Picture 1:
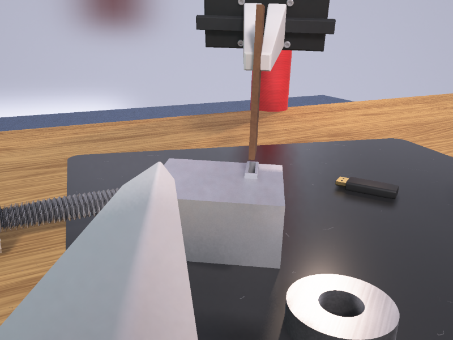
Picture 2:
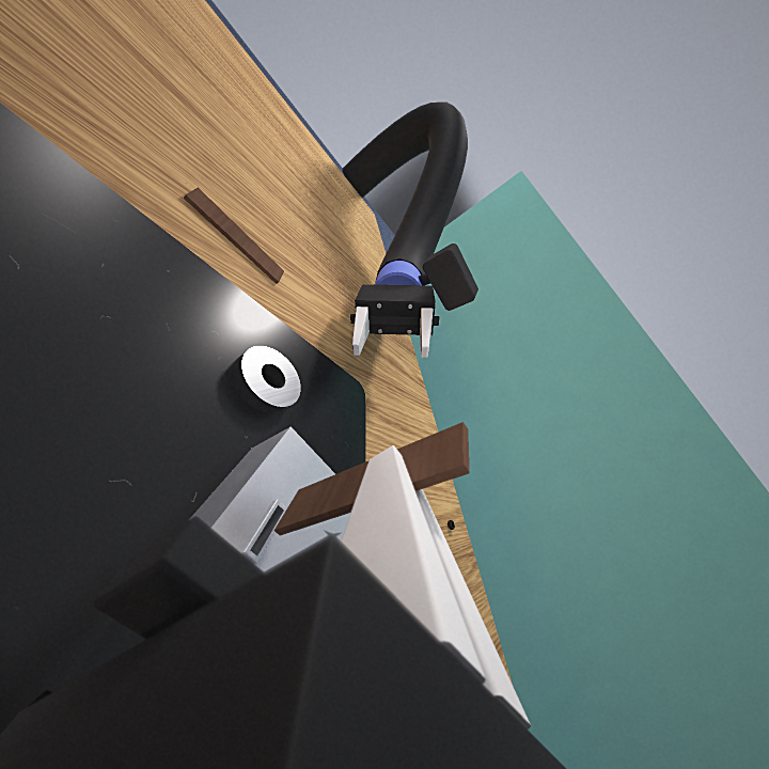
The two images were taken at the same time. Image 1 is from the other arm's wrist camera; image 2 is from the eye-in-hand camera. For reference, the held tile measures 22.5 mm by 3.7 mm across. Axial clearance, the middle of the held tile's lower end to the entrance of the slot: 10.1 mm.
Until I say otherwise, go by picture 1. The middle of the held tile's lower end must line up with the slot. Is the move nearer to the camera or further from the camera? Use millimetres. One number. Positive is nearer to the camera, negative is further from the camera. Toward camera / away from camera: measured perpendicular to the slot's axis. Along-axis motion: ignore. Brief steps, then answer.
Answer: Picture 1: leading end at (252, 154), slot at (252, 167)
Picture 2: leading end at (289, 511), slot at (268, 528)
Let g be the gap along the axis, d the offset away from picture 1's camera, and s the offset to the right in picture 1
s ≈ 0.0 mm
In picture 1 it looks 7.7 mm out along the axis: 0.95 g + 0.3 d = 7.7
In picture 2 it looks 9.8 mm out along the axis: 0.59 g - 0.61 d - 0.53 s = 9.8
Solving: g = 10.1 mm, d = -6.3 mm
Final answer: -6.3
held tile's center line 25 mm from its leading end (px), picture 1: (254, 115)
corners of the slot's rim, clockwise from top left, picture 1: (249, 161), (255, 162), (254, 173), (247, 172)
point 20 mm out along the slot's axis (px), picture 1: (253, 137)
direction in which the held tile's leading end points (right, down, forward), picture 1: [-0.03, 0.95, 0.31]
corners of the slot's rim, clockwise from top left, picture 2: (278, 504), (284, 510), (257, 556), (250, 550)
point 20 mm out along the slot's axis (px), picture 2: (298, 518)
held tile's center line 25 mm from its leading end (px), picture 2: (329, 496)
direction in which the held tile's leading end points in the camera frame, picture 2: [-0.81, 0.41, 0.42]
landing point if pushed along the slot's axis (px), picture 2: (275, 516)
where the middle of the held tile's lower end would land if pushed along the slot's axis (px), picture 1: (251, 170)
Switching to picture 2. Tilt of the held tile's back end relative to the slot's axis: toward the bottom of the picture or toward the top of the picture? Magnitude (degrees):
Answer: 0 degrees
